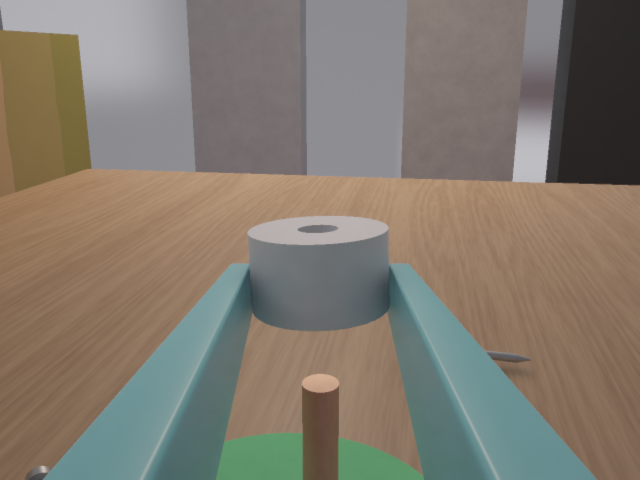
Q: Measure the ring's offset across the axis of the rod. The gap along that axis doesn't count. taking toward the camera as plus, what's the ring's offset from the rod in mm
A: -4.1 mm
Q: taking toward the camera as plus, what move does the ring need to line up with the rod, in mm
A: +4.1 mm
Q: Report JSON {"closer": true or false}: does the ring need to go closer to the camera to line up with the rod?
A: {"closer": true}
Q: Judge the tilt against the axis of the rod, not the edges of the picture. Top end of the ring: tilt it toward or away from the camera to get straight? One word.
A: toward
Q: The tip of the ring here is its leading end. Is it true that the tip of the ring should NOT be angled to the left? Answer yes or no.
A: no
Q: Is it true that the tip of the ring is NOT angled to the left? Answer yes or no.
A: yes
